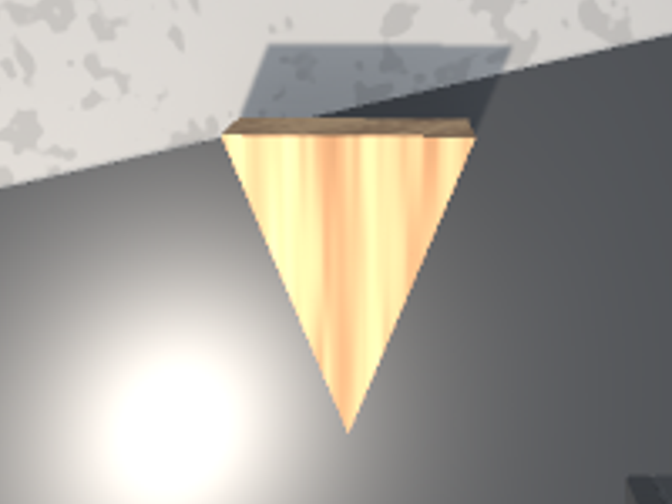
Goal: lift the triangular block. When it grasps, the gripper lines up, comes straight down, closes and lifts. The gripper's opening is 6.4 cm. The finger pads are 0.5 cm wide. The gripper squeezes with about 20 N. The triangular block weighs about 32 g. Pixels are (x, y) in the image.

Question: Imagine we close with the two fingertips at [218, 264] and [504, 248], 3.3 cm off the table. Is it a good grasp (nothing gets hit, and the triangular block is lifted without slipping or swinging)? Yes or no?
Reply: No
